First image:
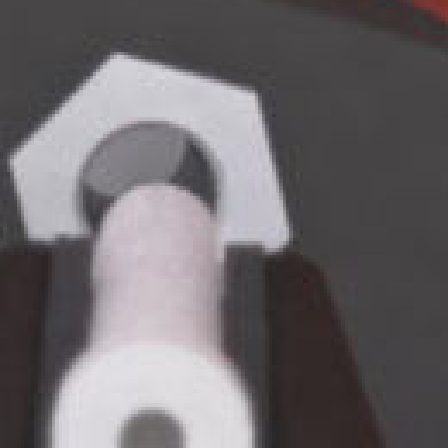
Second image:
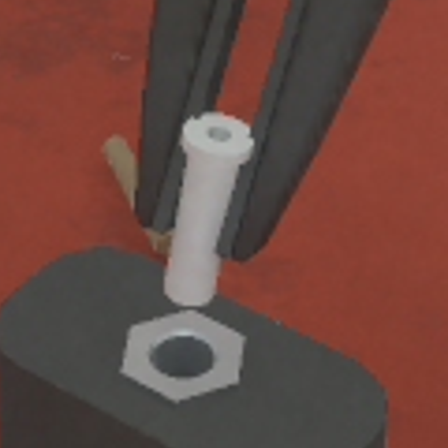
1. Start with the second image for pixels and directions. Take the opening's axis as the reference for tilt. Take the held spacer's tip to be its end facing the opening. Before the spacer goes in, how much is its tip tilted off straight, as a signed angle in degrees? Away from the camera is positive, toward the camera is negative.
-3°

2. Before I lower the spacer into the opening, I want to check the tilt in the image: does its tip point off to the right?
No

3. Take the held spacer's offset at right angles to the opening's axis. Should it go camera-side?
No.

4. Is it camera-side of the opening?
Yes.

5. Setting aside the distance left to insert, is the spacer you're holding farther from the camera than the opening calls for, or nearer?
Nearer
